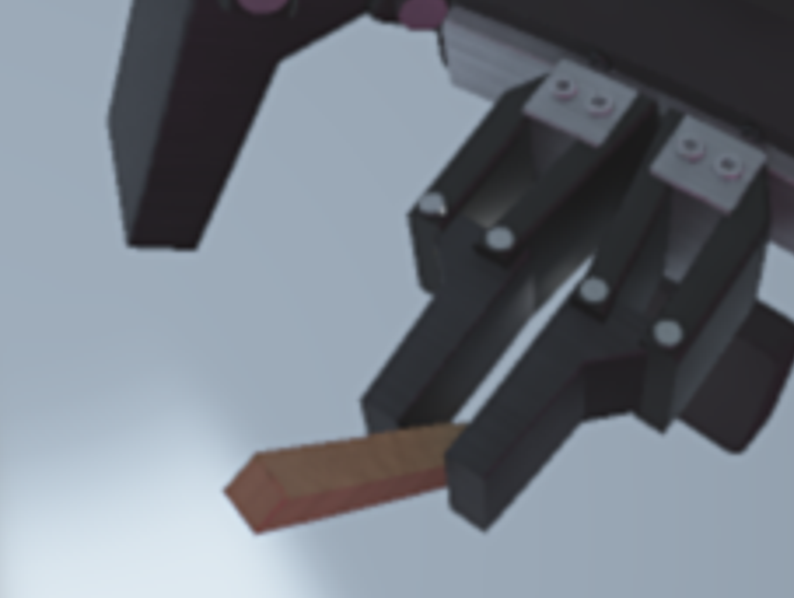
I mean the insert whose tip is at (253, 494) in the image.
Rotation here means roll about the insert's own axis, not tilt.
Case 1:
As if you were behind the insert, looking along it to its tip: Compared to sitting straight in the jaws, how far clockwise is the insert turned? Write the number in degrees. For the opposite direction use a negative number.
-19

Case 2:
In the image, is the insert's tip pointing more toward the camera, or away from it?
toward

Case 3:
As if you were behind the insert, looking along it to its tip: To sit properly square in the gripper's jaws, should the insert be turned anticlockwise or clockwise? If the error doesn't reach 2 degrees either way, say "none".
clockwise
